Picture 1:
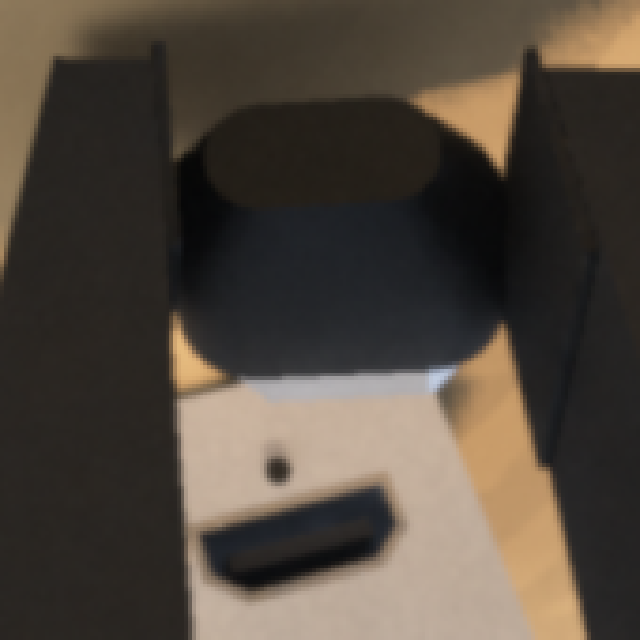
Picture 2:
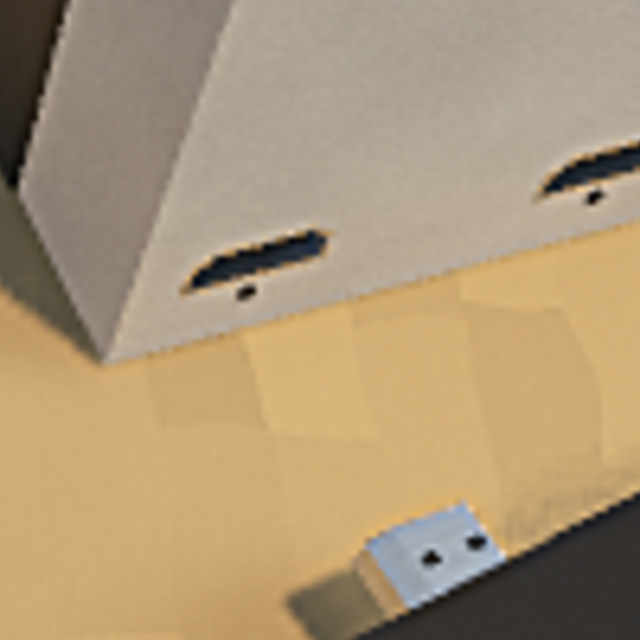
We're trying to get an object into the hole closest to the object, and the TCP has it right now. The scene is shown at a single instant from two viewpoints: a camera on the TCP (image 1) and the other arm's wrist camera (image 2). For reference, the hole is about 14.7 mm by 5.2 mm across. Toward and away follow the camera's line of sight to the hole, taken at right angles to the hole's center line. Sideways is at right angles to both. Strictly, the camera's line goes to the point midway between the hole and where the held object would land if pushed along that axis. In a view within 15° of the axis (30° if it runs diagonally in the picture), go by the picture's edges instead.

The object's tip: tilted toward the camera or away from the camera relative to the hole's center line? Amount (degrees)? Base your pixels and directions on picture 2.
toward, 8°
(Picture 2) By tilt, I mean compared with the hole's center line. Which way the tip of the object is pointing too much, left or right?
It points too much to the left.
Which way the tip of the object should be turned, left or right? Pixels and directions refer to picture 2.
It should be turned to the right.
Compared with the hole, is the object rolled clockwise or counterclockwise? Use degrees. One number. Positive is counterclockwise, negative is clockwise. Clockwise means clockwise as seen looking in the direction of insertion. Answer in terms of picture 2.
-16
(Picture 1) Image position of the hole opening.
(302, 541)
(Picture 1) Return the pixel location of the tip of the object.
(346, 365)
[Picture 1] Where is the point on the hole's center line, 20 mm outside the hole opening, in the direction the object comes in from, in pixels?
(335, 441)
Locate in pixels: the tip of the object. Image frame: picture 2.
(413, 526)
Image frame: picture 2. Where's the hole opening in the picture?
(259, 258)
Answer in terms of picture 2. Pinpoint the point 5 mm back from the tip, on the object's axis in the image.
(444, 569)
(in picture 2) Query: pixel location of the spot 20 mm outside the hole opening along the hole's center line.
(348, 419)
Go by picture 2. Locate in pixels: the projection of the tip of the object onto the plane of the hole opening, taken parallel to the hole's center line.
(265, 259)
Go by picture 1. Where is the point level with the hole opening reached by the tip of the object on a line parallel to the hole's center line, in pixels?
(291, 539)
